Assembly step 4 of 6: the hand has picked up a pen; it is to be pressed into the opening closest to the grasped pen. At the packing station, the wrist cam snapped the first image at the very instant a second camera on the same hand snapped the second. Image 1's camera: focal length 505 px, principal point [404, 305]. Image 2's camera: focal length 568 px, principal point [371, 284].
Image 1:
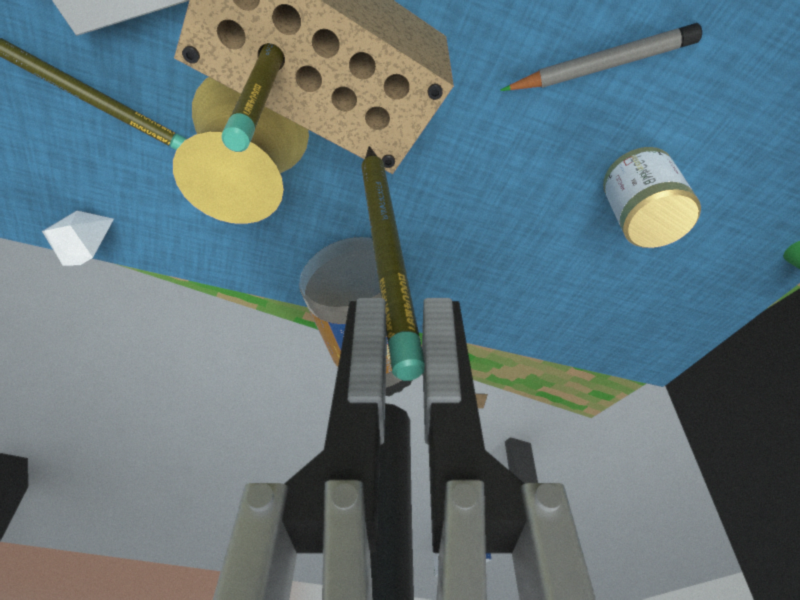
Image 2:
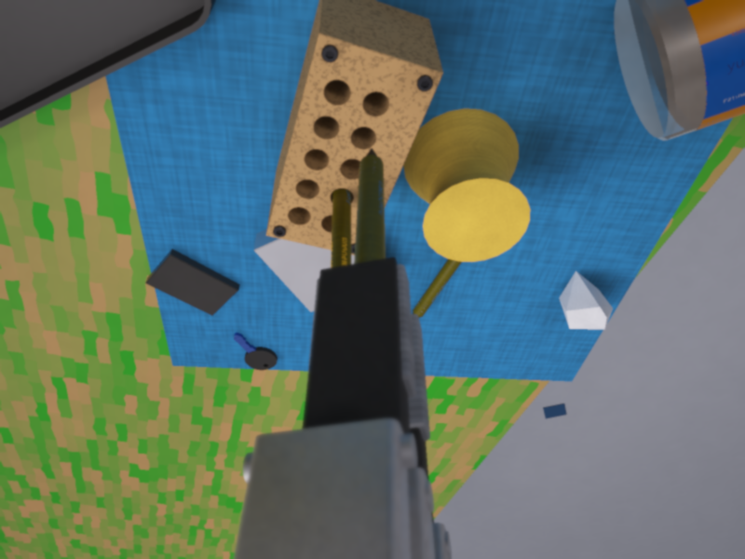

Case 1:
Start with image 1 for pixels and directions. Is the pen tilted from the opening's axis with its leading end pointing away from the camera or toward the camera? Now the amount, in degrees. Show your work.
Leading end at [369, 147]
50 mm back along its center line: [383, 228]
If it were straight, that would be at [362, 230]
The difference has a component of 2.7 px toward the camera
At about 2.47 px/mm, that's 2.7 / 2.47 = 1.1 mm
Its back end leans asin(1.1 / 50) = 1° that way, so its leading end points away from the camera
Answer: away, 1°
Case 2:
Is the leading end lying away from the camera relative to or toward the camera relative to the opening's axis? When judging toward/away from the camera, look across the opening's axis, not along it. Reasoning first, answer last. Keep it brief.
Image 1: leading end at [369, 147], opening at [377, 118]
Image 2: leading end at [371, 149], opening at [375, 104]
Let g be the gap along the axis, d the offset away from image 1's camera, and s the offset to the right in image 1
s ≈ -2.3 mm
In image 1 it looks 10.6 mm out along the axis: 0.46 g + 0.89 d + 0.01 s = 10.6
In image 2 it looks -2.7 mm across the axis (right is positive): 1.0 d - 0.04 s = -2.7
Solving: g = 28.5 mm, d = -2.8 mm
Answer: toward
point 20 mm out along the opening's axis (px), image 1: [375, 142]
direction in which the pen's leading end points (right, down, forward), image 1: [-0.14, -0.73, 0.67]
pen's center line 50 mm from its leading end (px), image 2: [370, 221]
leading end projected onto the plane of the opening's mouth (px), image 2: [369, 110]
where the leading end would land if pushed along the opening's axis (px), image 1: [372, 111]
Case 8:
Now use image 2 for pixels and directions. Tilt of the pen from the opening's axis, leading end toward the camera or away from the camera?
away
